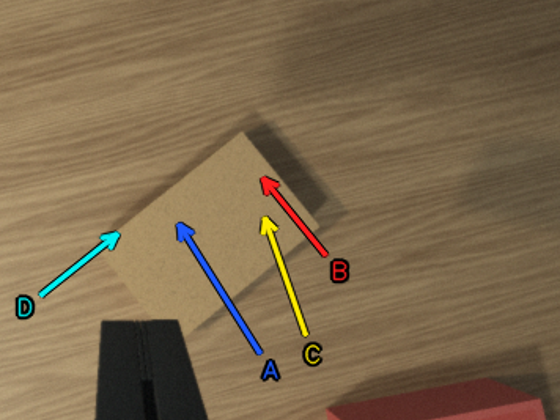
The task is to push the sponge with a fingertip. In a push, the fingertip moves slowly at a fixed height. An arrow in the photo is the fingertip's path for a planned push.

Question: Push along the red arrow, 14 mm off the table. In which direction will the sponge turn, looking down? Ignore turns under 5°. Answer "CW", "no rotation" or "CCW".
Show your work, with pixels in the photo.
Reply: The push goes from (325, 254) to (263, 179).
In the photo, it goes mostly up.
The center of mass is at (203, 236).
The push's line passes right of the center of mass.
Pushing up, right of the center of mass, turns it counterclockwise.
Answer: CCW
